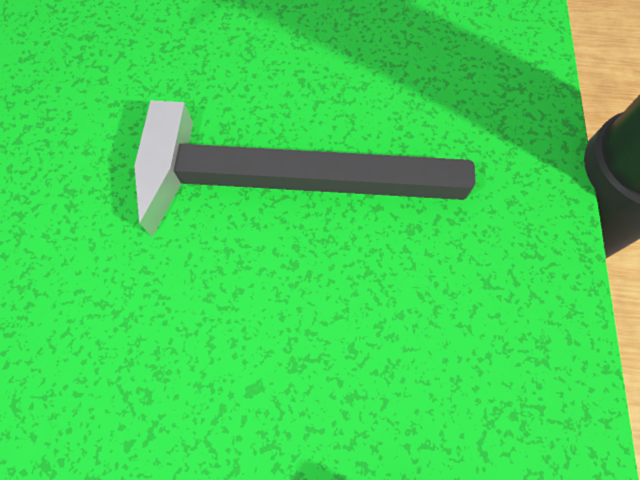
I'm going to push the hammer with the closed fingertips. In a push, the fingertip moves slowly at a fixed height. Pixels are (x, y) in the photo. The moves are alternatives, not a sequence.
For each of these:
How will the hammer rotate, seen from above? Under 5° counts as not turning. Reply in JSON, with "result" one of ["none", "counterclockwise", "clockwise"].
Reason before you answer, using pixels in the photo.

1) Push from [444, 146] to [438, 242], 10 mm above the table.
Center of mass: [182, 158]
Looking along the push, its line passes 202 mm left of the center of mass.
Pushing on the left turns it clockwise.
Answer: {"result": "clockwise"}

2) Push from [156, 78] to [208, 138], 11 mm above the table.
Center of mass: [182, 158]
Looking along the push, its line passes 26 mm left of the center of mass.
Pushing on the left turns it clockwise.
Answer: {"result": "clockwise"}

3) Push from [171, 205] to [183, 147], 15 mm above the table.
Center of mass: [182, 158]
Looking along the push, its line passes 1 mm left of the center of mass.
That leaves almost no lever to turn it.
Answer: {"result": "none"}
